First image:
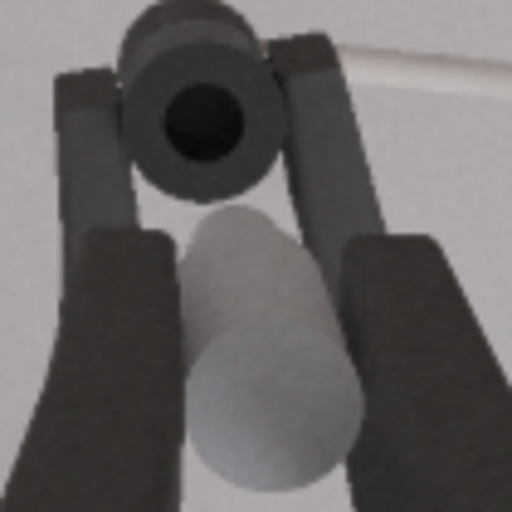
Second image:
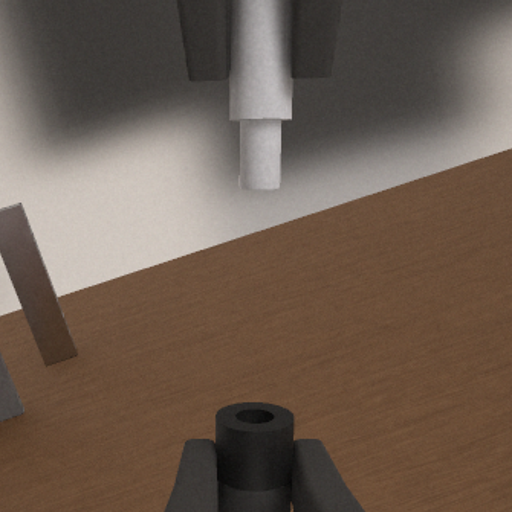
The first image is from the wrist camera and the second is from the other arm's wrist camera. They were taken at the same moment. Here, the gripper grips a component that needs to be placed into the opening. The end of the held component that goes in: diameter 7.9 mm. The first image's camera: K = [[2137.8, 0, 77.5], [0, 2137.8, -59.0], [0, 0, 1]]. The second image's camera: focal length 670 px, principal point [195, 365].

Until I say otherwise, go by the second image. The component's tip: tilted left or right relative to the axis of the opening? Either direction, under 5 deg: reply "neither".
neither
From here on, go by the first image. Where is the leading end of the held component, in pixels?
[236, 250]
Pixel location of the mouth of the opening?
[204, 123]
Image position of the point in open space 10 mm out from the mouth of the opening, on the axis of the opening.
[209, 145]
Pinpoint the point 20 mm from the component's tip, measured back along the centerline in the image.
[254, 328]
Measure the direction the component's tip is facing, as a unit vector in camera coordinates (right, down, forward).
[0.01, -0.14, 0.99]
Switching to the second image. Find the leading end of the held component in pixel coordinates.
[259, 188]
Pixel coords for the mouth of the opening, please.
[254, 416]
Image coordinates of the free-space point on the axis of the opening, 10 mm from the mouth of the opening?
[255, 372]
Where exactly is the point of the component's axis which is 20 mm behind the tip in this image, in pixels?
[261, 78]
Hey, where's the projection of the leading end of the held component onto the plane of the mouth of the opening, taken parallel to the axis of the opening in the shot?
[254, 415]
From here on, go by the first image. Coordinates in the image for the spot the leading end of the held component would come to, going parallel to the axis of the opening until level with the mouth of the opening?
[204, 120]
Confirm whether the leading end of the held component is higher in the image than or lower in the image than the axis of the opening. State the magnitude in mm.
0.2 mm higher
